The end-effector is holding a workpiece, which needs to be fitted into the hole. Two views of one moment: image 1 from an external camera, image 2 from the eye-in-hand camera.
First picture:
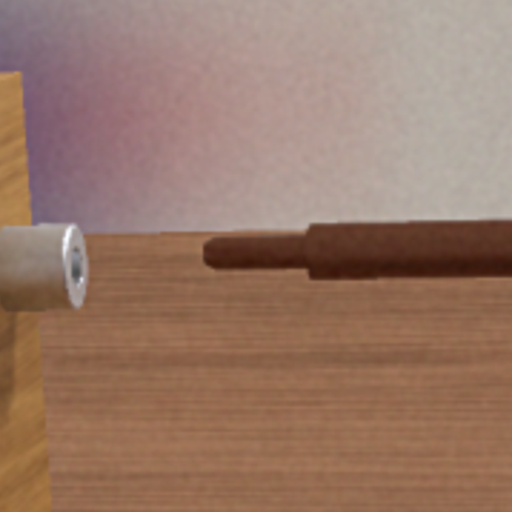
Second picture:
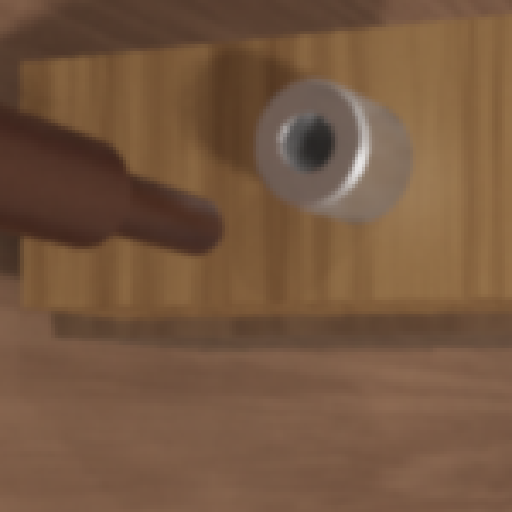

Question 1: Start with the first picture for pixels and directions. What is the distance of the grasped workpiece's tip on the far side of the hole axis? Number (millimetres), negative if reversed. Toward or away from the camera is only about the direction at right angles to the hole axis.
10.7
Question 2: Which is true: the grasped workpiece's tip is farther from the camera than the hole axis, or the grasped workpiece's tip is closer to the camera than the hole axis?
Farther
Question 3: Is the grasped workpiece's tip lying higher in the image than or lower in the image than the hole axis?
Higher
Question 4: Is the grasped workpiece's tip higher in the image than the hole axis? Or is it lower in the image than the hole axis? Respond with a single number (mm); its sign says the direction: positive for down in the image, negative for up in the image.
-1.6
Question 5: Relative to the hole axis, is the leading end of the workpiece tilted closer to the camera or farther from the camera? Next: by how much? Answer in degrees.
2° farther
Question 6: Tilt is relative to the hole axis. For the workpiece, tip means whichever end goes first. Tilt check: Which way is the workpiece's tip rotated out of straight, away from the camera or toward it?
The tip is rotated 2° away from the camera.
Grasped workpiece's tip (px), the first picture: [205, 253]
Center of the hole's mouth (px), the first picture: [76, 267]
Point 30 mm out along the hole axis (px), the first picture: [274, 263]
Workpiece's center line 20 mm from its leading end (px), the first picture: [336, 251]
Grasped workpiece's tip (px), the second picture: [206, 229]
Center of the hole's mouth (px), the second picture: [307, 143]
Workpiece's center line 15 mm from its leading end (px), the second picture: [95, 196]
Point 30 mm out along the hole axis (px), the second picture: [114, 68]
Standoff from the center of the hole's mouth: 17.2 mm
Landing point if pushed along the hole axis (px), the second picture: [306, 252]
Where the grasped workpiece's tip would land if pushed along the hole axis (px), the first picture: [95, 256]
